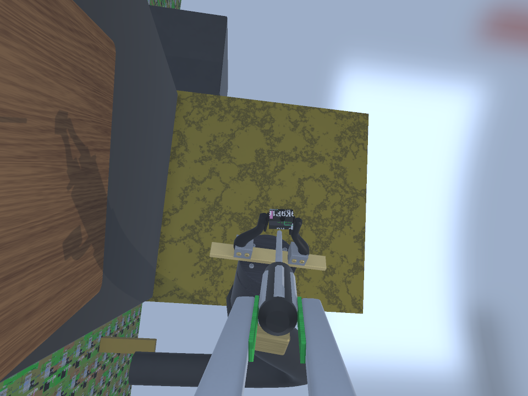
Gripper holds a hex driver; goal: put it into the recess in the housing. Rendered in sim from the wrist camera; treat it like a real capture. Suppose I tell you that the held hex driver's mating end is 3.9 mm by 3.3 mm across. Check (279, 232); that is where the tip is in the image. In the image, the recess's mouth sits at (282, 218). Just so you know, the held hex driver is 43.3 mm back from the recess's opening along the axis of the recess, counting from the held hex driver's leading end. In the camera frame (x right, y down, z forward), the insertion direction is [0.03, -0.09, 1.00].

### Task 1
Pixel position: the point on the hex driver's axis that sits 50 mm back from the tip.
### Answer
(279, 254)
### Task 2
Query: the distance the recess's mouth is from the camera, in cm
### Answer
29.1 cm
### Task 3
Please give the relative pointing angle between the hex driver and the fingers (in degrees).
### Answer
5°
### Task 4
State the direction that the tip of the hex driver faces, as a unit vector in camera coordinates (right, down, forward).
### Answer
[0.03, -0.16, 0.99]
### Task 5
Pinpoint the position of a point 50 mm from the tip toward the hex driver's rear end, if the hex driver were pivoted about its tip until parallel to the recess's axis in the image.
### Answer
(279, 248)
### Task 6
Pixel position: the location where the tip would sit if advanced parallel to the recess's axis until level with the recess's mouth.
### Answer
(279, 223)
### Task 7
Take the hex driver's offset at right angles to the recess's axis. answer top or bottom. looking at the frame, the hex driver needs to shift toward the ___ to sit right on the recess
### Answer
top
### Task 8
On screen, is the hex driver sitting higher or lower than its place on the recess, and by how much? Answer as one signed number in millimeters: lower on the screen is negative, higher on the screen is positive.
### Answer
-4 mm
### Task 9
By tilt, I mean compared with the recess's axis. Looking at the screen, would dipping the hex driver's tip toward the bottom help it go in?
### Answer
Yes
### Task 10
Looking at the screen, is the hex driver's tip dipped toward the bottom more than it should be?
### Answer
No
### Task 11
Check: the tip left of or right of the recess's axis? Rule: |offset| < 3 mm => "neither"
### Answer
neither
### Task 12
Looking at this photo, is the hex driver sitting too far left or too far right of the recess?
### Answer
It's sitting too far left.
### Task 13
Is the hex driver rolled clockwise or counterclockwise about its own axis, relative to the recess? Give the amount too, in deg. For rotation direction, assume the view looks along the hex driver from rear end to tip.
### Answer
Can't tell exactly from this view: somewhere between 6° counterclockwise and 57° counterclockwise. I'd look again from closer, or from another side.
